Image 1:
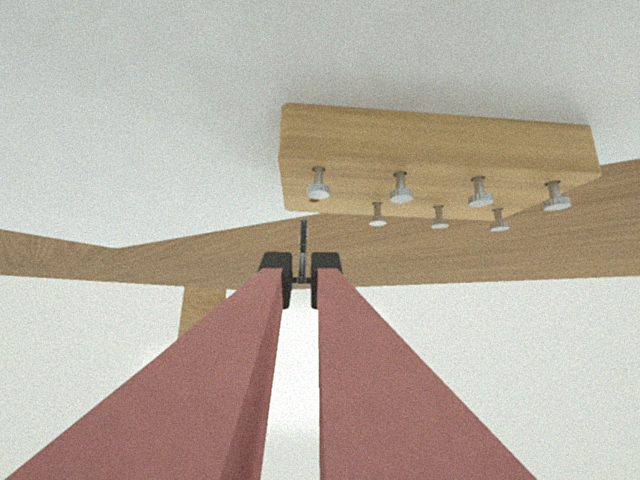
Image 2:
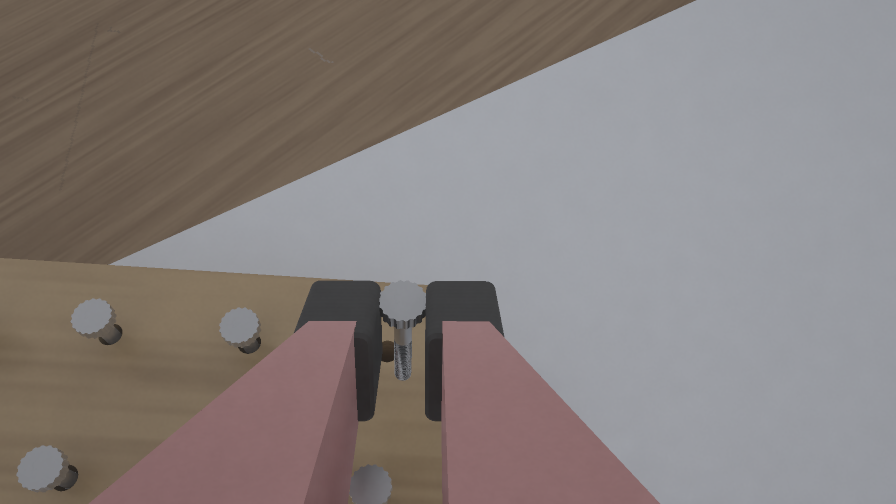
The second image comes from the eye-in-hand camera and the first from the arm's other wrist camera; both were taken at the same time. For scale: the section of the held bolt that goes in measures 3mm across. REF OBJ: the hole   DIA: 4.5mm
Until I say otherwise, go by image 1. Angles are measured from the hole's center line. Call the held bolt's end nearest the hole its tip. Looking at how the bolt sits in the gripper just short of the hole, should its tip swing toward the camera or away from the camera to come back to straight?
Its tip should swing 7.3° away from the camera.
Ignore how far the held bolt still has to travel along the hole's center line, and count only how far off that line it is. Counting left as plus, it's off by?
3.6 mm
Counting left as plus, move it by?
-3.6 mm
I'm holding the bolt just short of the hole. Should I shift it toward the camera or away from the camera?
I should shift it away from the camera.
